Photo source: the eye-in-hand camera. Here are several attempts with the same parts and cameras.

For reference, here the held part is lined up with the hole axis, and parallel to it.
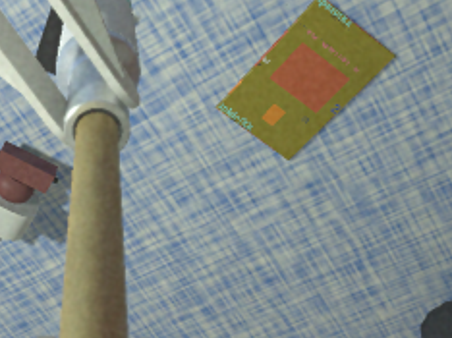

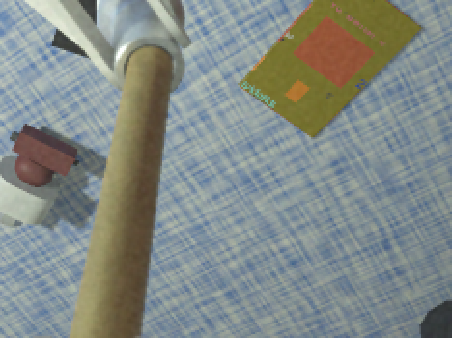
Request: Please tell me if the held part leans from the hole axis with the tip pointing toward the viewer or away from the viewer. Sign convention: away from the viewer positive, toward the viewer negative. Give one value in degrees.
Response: -12

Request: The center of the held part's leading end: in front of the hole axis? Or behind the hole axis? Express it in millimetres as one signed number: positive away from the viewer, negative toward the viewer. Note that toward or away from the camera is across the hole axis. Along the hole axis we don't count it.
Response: -2

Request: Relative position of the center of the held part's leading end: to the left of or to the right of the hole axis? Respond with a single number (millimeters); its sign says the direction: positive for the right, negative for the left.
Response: 0

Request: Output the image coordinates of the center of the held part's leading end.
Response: (150, 65)

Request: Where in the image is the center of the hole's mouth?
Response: (149, 69)

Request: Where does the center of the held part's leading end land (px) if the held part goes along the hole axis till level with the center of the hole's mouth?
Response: (150, 62)

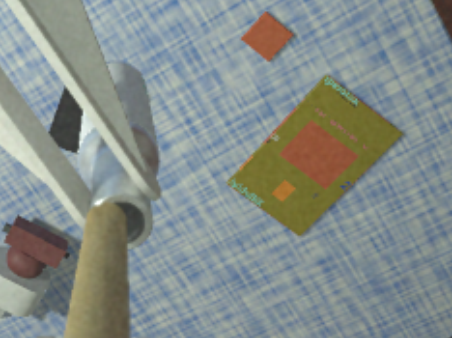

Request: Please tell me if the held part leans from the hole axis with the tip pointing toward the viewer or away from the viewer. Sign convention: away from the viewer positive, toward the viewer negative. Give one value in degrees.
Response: +12

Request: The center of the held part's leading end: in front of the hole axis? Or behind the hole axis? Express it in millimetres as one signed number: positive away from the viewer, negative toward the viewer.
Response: -1

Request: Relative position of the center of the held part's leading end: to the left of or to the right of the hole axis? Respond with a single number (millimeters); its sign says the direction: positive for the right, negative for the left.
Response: -4

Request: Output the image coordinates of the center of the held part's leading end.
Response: (106, 222)

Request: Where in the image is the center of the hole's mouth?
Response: (121, 223)

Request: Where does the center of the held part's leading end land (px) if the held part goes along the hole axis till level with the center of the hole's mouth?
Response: (106, 219)
